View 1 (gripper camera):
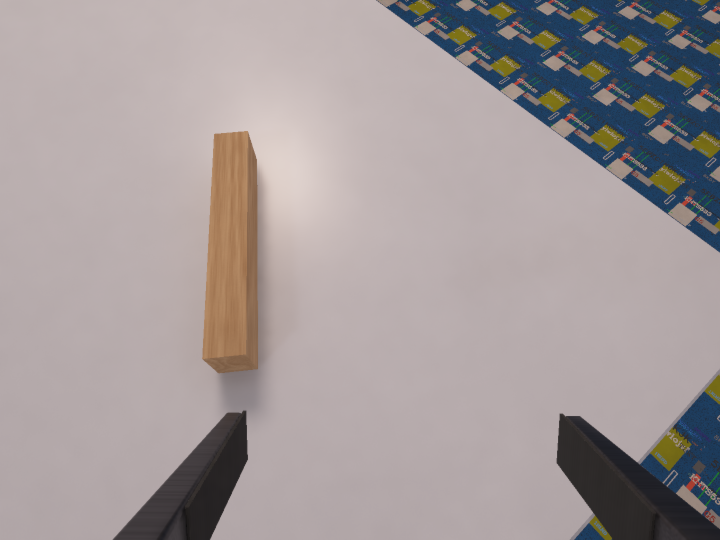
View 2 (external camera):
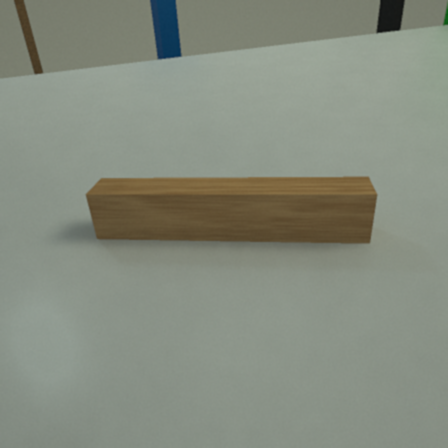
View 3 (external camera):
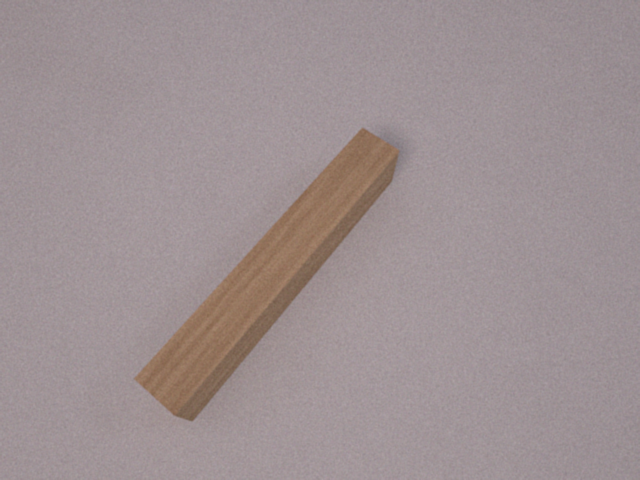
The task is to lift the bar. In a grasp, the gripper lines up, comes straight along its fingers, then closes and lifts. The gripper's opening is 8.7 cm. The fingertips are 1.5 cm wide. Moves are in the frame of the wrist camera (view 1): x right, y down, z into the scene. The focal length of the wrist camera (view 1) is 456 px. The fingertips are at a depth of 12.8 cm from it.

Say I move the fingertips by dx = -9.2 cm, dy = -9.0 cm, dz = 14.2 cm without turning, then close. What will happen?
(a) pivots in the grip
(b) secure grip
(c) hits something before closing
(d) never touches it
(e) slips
d

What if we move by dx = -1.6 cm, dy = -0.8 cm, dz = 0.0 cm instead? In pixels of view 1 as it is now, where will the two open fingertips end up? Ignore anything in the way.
[189, 407] and [499, 409]

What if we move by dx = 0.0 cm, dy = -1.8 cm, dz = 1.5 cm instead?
[259, 361] and [537, 363]

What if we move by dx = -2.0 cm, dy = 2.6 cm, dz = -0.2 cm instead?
[173, 531] and [487, 535]

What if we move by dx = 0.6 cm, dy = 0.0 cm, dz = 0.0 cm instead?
[267, 434] and [578, 438]
